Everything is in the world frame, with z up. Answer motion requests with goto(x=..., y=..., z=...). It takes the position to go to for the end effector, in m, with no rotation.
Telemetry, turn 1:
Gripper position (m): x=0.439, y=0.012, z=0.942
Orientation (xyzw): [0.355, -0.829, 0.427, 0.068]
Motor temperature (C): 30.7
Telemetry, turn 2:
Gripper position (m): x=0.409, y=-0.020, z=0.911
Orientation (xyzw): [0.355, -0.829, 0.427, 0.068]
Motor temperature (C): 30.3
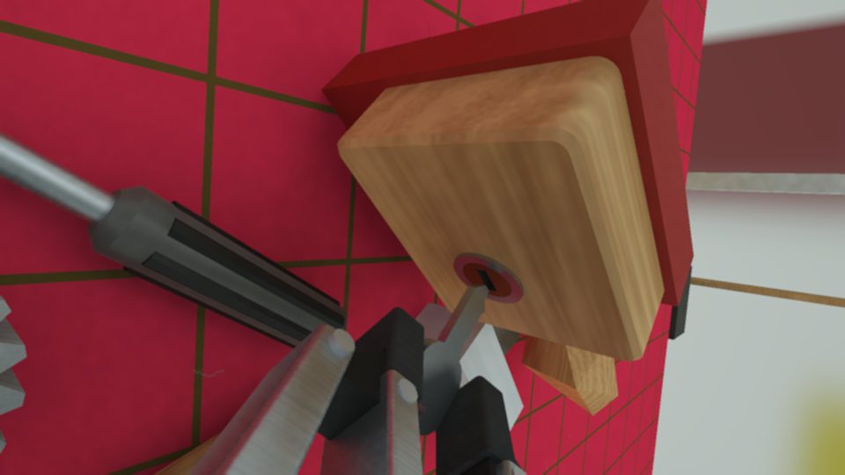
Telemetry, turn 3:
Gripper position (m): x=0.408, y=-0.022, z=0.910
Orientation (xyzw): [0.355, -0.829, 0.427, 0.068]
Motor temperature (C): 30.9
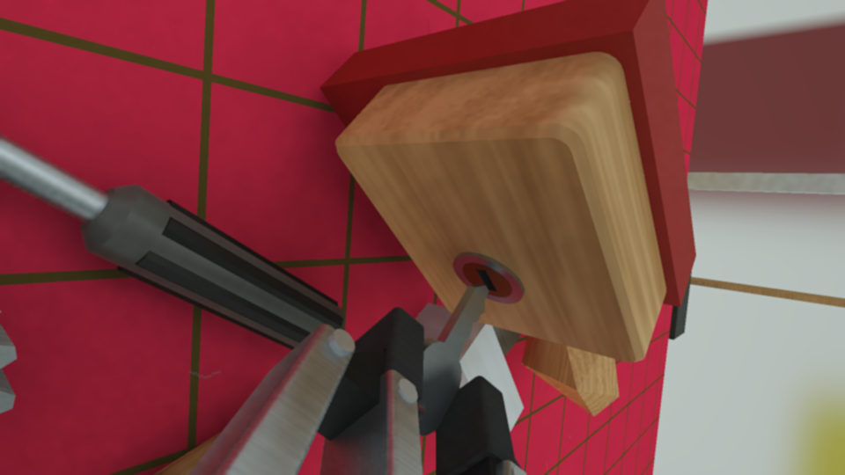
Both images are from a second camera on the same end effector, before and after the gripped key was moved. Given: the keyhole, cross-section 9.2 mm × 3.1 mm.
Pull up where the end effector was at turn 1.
x=0.439, y=0.012, z=0.942
